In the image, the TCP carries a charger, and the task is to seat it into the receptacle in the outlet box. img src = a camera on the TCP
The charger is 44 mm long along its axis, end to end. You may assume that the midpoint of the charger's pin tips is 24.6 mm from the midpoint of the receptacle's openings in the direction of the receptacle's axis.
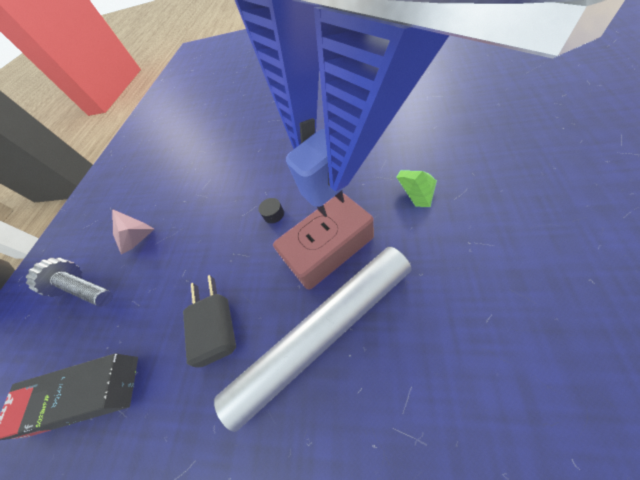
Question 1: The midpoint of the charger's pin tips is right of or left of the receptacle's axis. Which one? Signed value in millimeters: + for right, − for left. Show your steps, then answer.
Leading end at (331, 206), receptacle at (317, 232)
Gap along the axis ≈ 24.6 mm
Pushed straight in, it lands at (337, 230)
Its miss has a component of 19.6 px right
Scale that way ≈ 1.55 px/mm
Offset = 19.6 / 1.55 = 12.6 mm
Answer: +12.6
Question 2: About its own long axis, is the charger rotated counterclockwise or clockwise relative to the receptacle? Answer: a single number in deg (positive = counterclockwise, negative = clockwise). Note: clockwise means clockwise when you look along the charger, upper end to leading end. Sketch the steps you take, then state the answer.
Across its leading end, its midline runs from (321, 214) to (340, 198)
Matched to the receptacle, that would run from (321, 214) to (340, 198)
So it's rolled about 0°
Answer: 0
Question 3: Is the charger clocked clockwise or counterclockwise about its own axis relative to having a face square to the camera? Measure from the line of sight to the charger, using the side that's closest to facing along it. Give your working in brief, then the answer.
Across its leading end, its midline runs from (321, 214) to (340, 198)
Square to the camera, that would run from (319, 210) to (343, 202)
So it's rolled about 27° counterclockwise
Answer: Counterclockwise
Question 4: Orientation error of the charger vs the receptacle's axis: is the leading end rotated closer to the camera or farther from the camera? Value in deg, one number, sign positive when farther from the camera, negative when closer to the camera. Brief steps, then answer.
Leading end at (331, 206)
30 mm back along its center line: (321, 171)
If it were straight, that would be at (320, 166)
The difference has a component of 5.1 px closer to the camera
At about 1.51 px/mm, that's 5.1 / 1.51 = 3.4 mm
Its upper end leans asin(3.4 / 30) = 7° that way, so its leading end points farther from the camera
Answer: +7
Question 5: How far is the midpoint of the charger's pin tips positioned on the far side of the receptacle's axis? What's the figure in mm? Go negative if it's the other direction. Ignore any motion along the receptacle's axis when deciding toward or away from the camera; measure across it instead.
-3.3
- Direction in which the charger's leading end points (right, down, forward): [0.18, 0.42, 0.89]
